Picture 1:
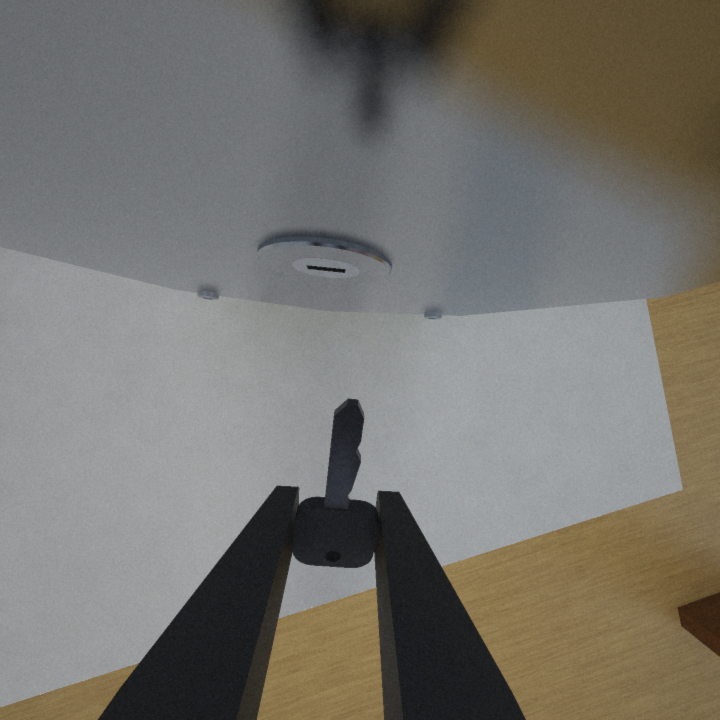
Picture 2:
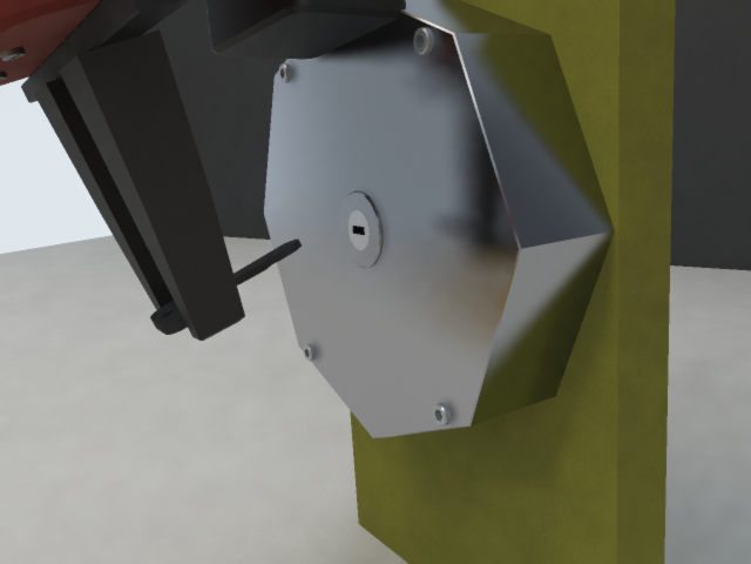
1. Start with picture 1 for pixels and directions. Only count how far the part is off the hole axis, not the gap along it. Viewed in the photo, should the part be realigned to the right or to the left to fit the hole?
Left

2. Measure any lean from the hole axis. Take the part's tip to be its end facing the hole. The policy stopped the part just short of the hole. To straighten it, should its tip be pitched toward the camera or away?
Its tip should be pitched away from the camera.

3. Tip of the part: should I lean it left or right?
Left.
